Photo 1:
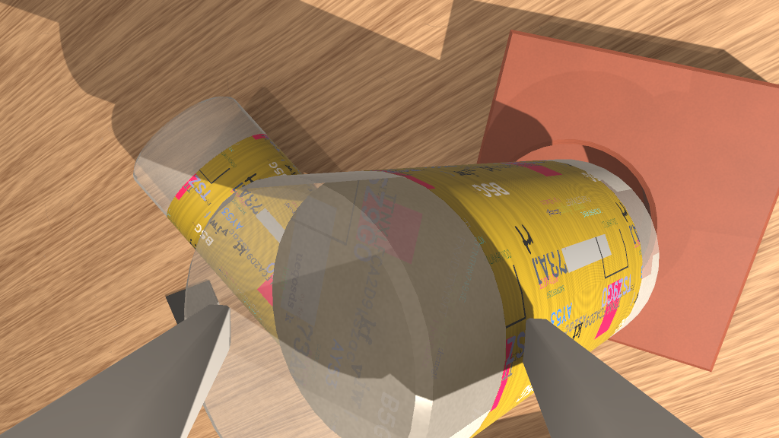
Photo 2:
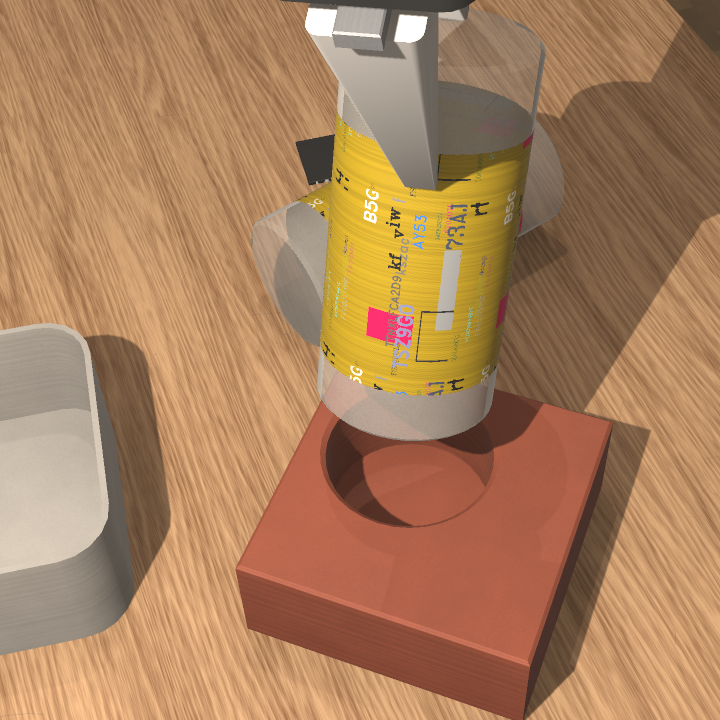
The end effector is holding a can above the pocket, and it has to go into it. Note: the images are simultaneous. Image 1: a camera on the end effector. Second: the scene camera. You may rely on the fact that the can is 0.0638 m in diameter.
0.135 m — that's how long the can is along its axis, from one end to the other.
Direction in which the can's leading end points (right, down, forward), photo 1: [0.60, -0.10, 0.79]
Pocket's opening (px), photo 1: (565, 224)
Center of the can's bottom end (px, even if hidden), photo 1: (565, 250)
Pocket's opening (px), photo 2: (409, 451)
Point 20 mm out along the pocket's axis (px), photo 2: (409, 420)
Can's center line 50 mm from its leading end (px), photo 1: (497, 274)
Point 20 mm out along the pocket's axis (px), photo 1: (563, 235)
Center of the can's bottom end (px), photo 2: (404, 393)

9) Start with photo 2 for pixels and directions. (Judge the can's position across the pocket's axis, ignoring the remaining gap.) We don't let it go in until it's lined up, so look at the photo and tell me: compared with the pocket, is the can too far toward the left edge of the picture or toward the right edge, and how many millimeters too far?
Toward the left edge, 1.7 mm

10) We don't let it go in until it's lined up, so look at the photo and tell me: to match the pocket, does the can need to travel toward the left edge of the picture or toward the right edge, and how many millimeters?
Toward the right edge, 1.7 mm
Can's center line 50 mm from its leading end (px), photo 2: (417, 272)

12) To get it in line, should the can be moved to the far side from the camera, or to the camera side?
To the far side from the camera, 1.3 mm.

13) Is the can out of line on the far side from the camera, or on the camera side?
On the camera side, 1.3 mm.

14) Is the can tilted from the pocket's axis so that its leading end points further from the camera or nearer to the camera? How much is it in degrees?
Nearer, 19 deg

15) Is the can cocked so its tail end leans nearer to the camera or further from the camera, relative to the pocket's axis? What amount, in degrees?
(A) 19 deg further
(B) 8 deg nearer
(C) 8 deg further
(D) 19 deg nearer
A
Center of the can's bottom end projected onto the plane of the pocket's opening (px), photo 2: (405, 454)
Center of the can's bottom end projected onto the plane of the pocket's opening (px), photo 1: (569, 228)

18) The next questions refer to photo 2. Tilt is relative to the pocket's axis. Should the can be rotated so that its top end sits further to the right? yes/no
no

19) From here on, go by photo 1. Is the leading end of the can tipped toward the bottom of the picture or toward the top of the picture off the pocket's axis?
Down

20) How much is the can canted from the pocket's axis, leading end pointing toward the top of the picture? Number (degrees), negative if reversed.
-3
